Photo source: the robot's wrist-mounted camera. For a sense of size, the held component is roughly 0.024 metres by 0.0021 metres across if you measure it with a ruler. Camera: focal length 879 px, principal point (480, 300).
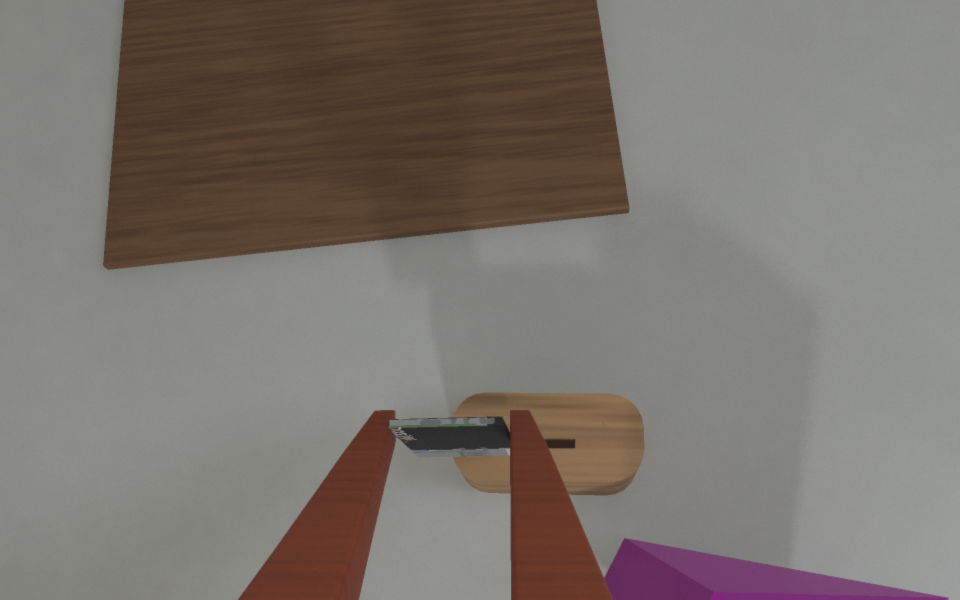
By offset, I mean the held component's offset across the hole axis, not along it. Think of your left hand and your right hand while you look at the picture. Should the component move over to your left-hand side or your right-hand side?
It should move over to the right-hand side.
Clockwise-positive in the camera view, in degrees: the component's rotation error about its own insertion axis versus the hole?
-2°
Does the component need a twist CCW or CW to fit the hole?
It needs a 2° twist CW.
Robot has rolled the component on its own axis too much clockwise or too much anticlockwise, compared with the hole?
anticlockwise
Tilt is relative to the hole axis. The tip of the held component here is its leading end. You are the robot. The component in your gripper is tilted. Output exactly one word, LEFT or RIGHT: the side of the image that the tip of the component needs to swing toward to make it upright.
LEFT
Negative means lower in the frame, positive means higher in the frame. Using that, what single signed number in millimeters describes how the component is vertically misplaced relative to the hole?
-3.3 mm
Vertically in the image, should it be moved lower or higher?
Higher
